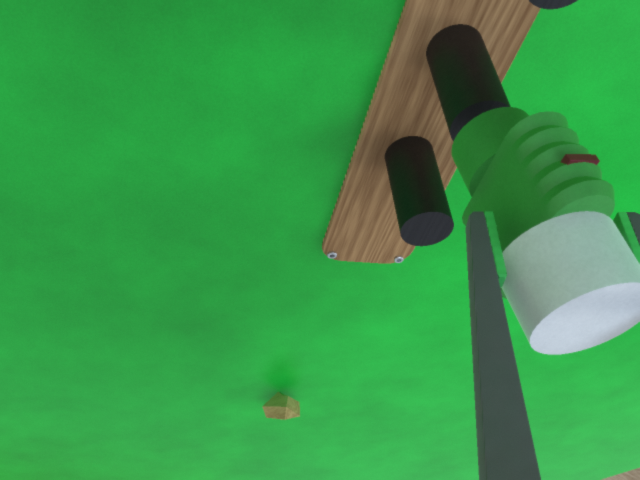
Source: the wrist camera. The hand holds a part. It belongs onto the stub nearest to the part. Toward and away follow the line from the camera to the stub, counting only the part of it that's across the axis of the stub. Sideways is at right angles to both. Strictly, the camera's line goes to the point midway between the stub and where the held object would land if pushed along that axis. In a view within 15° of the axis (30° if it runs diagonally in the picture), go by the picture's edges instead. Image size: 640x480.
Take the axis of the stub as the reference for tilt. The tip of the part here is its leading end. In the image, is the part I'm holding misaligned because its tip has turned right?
No
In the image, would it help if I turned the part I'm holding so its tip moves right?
Yes
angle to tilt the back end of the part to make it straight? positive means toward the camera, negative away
+3°
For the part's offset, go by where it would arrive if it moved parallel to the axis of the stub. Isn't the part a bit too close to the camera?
Yes
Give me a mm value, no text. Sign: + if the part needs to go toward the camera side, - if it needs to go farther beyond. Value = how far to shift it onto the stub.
-2.6
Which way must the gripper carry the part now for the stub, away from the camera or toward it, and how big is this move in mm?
Away from the camera, 2.6 mm.
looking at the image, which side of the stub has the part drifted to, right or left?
right
